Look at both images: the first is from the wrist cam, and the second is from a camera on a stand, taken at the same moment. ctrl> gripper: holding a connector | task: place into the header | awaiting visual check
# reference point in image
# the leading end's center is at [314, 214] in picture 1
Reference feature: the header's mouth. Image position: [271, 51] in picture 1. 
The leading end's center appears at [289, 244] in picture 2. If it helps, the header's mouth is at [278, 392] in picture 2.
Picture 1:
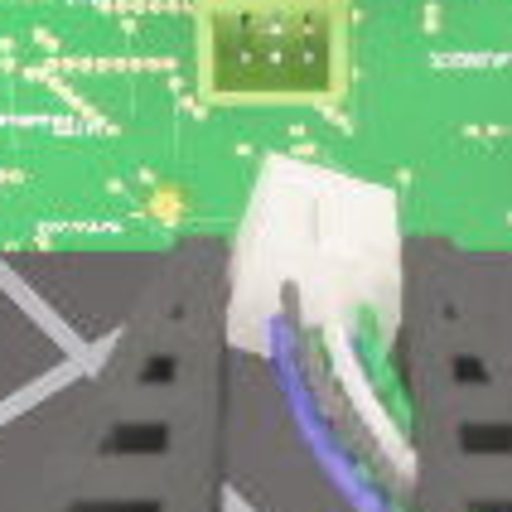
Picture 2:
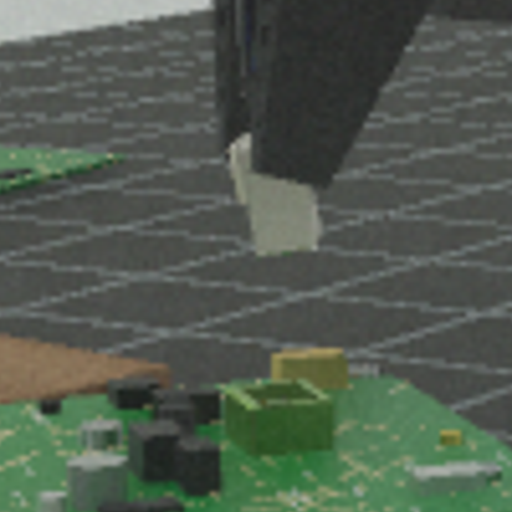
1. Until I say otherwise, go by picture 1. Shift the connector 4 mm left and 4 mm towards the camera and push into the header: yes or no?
No. Tilt the connector's rear end 8.8° away from the camera, pivoting on its leading end. Turn it 19.3° counterclockwise, as seen from its rear end. Then make that move, and slide it straight in.
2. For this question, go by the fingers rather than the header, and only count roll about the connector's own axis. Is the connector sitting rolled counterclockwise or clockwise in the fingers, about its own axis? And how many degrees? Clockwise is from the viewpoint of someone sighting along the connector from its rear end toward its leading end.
clockwise, 19.2°
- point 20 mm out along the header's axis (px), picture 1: [265, 175]
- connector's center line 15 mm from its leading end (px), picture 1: [314, 310]
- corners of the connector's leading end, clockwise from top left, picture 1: [268, 150], [392, 190], [358, 276], [236, 238]
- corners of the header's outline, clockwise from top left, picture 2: [237, 387], [297, 382], [319, 397], [259, 403]
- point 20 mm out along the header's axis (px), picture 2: [272, 253]
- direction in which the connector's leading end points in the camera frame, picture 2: [0.15, 0.94, 0.30]
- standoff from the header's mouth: 20 mm
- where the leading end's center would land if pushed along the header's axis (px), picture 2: [295, 384]
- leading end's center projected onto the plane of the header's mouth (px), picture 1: [314, 84]
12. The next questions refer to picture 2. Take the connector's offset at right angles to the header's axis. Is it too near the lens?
No
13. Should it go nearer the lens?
Yes
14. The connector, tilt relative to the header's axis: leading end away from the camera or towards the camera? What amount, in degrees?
away, 2.1°
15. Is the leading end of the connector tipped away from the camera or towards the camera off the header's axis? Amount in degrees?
away, 2.1°
